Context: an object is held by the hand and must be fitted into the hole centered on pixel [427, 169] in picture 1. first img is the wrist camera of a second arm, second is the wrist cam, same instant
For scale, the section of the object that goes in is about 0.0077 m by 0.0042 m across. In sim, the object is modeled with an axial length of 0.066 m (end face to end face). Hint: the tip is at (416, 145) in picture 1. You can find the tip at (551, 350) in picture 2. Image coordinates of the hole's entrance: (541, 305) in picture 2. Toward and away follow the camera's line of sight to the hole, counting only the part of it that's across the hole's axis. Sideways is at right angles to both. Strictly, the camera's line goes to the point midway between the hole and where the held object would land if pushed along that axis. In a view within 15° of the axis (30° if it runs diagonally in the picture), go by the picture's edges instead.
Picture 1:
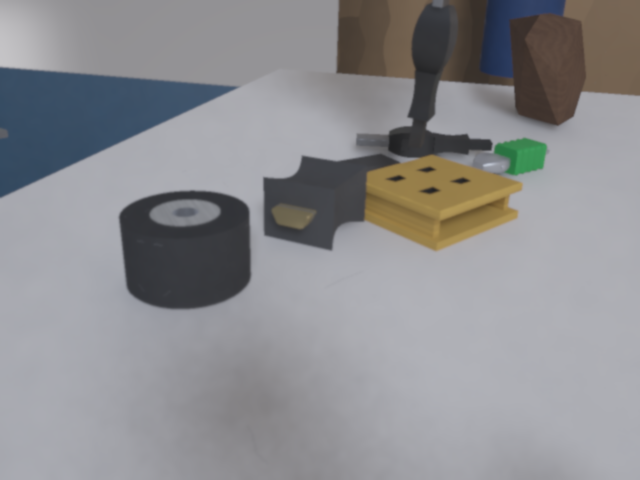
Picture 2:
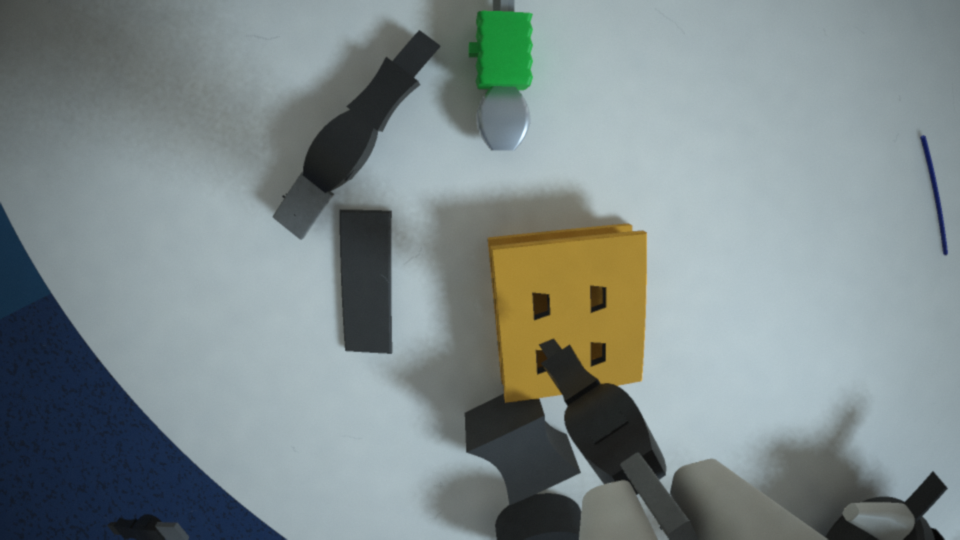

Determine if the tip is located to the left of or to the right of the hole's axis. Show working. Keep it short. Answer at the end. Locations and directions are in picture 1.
Tip at (416, 145), hole at (427, 169)
Gap along the axis ≈ 11.4 mm
Pushed straight in, it lands at (413, 173)
Its miss has a component of 13.2 px to the left
Scale that way ≈ 2.61 px/mm
Offset = 13.2 / 2.61 = 5.1 mm
So: left
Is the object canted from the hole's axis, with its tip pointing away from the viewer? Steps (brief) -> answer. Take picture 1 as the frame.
If it were straight, the object would be seen about 74° from end-on
It's seen about 71° from end-on
Its back end leans 74 - 71 = 3° toward the viewer, so its tip points away from the viewer
So: yes
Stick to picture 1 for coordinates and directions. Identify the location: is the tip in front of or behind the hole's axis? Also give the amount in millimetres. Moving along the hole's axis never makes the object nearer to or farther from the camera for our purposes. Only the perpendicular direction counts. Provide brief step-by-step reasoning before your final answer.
Picture 1: tip at (416, 145), hole at (427, 169)
Picture 2: tip at (551, 350), hole at (541, 305)
Let g be the gap along the axis, d the offset away from picture 1's camera, and s the offset to the right in picture 1
s ≈ -5.0 mm
In picture 1 it looks 8.9 mm out along the axis: 0.95 g + 0.3 d = 8.9
In picture 2 it looks 11.6 mm out along the axis: 0.4 g - 0.88 d - 0.27 s = 11.6
Solving: g = 11.4 mm, d = -6.5 mm
So: 6.5 mm in front
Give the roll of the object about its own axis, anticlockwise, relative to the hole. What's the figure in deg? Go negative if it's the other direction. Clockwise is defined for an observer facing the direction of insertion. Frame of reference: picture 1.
+27
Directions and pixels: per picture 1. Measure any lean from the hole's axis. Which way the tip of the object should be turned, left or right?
It should be turned to the right.
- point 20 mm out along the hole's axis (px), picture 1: (432, 119)
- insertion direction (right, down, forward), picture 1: [-0.02, 0.92, 0.40]
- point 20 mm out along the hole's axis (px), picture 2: (557, 335)
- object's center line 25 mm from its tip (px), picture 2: (586, 399)
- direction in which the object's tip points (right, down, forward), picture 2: [-0.15, -0.25, 0.96]
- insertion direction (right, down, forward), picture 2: [-0.05, -0.27, 0.96]
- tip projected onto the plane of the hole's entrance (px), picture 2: (543, 332)
